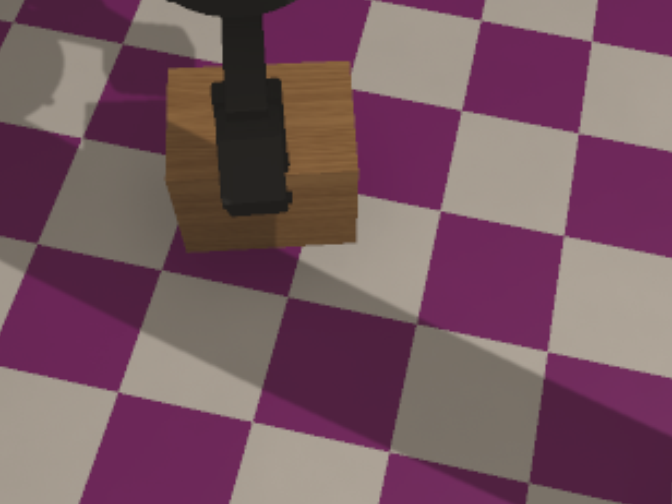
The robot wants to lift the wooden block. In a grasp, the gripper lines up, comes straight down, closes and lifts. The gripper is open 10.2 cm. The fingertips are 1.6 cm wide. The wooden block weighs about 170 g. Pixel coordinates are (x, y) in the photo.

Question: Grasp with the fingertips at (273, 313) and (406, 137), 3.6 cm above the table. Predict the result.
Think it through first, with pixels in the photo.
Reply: Way in: clear.
The fingers overlap it by 2.9 cm from their tips.
They meet a corner or a slope.
That's too steep for friction to hold.
Answer: It slips out as the fingers close.
